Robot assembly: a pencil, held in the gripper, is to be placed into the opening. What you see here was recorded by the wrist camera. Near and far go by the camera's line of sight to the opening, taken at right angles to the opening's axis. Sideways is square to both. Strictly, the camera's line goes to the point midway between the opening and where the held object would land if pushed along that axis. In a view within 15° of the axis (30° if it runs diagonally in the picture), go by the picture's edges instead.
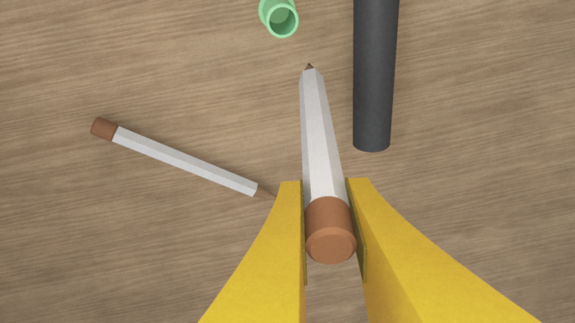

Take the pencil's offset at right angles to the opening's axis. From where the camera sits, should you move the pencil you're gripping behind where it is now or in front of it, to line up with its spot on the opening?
In front
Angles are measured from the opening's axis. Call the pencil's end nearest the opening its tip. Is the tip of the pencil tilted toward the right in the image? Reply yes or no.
yes
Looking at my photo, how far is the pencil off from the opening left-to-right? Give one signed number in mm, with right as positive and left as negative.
+1.5 mm
